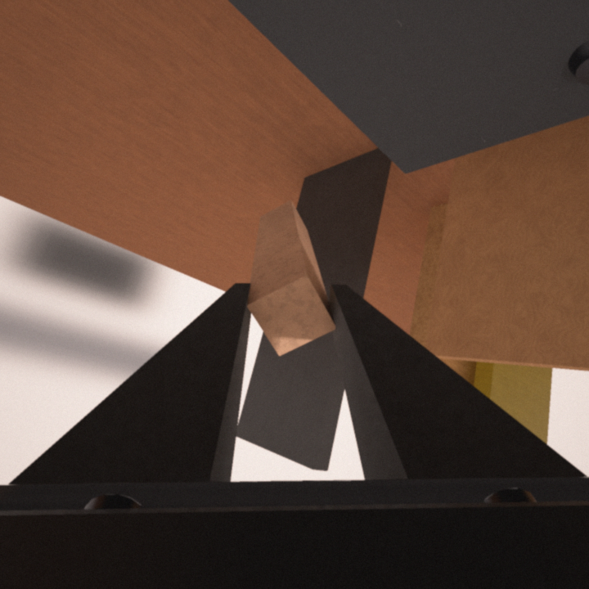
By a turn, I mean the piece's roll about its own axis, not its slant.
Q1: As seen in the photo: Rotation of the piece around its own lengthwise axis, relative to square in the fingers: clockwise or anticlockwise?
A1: Anticlockwise
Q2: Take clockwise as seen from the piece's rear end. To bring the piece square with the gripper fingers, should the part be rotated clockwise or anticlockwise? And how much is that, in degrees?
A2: Clockwise, 30°
